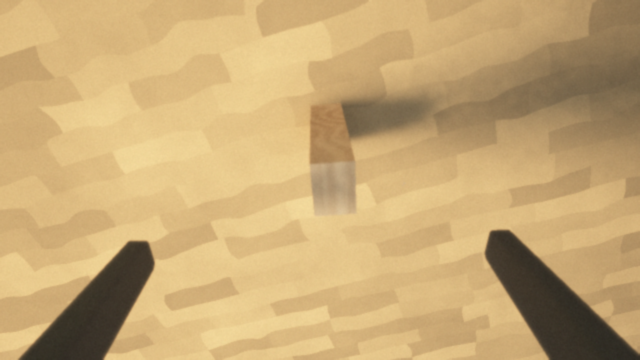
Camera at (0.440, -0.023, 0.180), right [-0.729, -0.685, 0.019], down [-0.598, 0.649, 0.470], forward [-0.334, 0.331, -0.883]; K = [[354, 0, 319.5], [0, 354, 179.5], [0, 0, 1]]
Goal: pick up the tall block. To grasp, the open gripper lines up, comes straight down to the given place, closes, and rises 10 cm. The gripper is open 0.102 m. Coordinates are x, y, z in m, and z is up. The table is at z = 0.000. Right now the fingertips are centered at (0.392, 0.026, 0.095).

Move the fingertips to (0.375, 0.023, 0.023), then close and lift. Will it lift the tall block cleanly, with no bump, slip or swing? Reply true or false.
false
